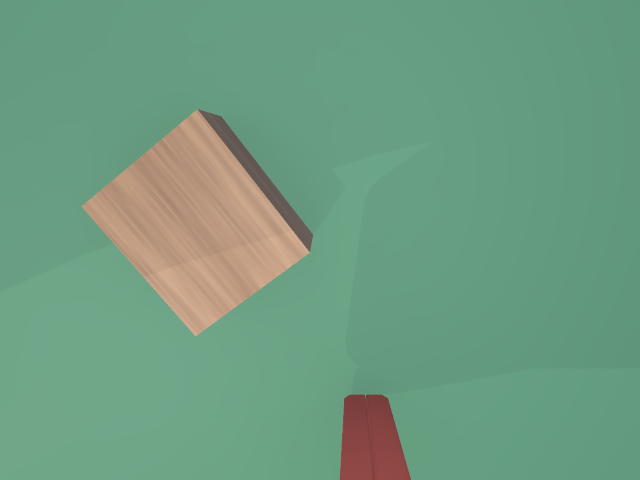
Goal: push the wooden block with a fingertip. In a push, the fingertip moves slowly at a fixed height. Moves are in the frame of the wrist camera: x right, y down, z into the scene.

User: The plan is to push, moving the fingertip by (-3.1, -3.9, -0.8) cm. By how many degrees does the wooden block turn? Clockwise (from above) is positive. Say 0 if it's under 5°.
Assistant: 0
